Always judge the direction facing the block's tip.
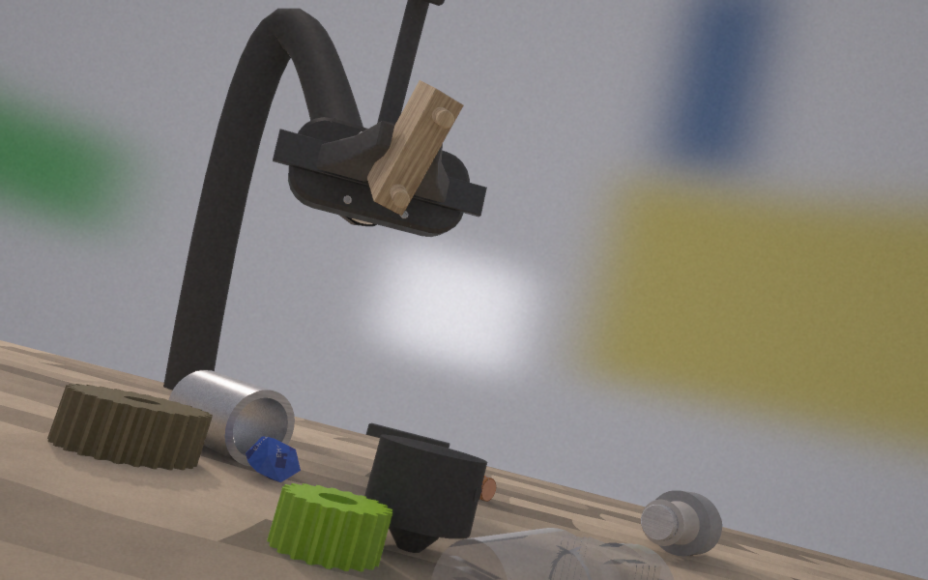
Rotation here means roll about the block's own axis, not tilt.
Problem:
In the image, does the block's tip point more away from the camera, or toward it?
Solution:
toward
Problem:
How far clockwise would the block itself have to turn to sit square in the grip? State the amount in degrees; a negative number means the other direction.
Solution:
-13
